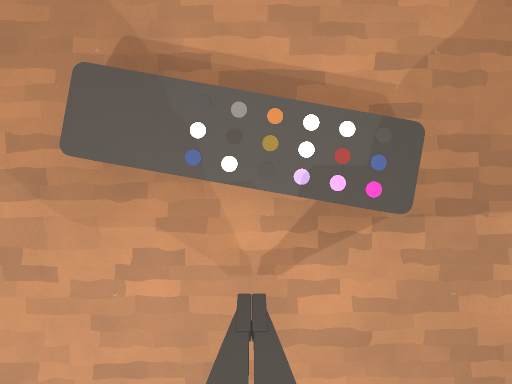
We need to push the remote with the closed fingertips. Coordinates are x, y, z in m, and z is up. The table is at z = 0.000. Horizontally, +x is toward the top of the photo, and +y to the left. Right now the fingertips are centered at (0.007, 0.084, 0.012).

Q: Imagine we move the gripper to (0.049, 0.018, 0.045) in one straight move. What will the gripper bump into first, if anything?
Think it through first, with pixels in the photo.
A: Path of the gripper's tip: (251, 298) to (447, 209)
Height above the table: 0.012 m to 0.045 m
Nothing is in the way.
Answer: Nothing
